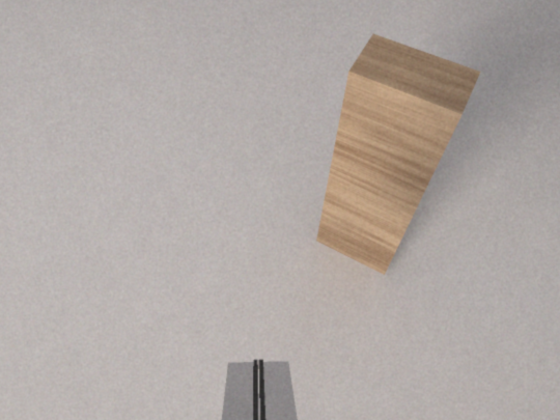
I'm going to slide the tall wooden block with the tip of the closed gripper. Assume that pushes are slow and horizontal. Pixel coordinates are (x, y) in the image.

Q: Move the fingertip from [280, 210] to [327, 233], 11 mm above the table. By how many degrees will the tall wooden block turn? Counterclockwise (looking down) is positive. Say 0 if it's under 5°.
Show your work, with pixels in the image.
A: In the image, it goes mostly right.
The center of mass is at [379, 175]. Projected to the push's height, it's at [361, 230].
The push's line passes below the center of mass.
Pushing right, below the center of mass, turns it counterclockwise.
Answer: 18
